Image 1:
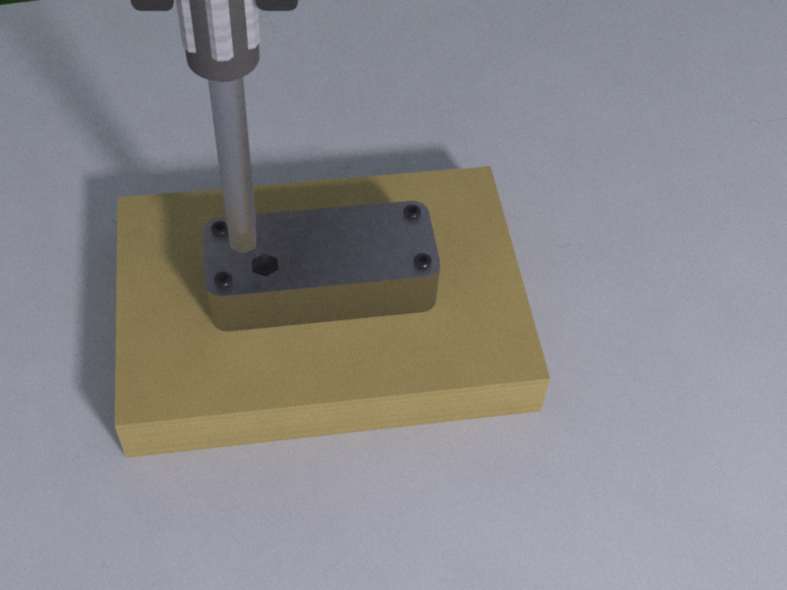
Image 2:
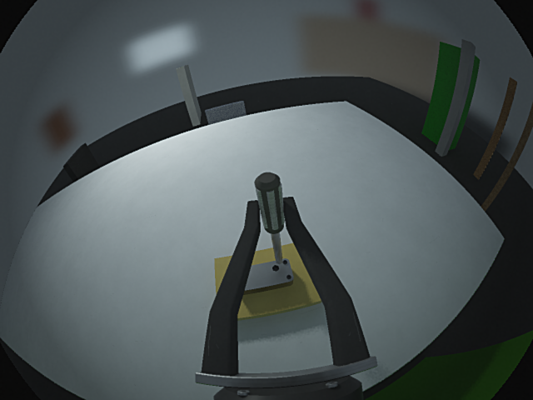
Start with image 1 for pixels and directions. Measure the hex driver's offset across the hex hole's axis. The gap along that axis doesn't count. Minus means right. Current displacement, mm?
5.6 mm
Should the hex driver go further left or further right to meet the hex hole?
right
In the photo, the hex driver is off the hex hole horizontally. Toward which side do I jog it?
The right side
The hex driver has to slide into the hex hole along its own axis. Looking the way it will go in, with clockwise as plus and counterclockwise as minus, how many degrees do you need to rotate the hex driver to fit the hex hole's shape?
-7°
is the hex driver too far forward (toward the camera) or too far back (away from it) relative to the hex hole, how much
too far forward, 1.7 mm
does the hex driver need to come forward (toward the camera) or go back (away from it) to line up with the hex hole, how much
back, 1.7 mm
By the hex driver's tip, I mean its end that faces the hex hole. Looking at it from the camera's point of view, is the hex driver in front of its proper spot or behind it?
front
